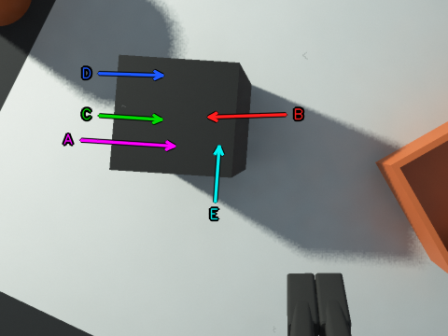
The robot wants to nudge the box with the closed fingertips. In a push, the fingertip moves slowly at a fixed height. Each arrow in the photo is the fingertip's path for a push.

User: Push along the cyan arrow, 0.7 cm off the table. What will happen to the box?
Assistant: It slides, and turns counterclockwise by about 10° (seen from above).

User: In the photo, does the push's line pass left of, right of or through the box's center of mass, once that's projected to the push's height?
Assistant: Right of it

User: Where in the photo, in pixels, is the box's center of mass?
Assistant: (191, 120)

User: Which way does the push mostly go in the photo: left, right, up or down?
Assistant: up

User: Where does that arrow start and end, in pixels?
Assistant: From (215, 201) to (219, 146)
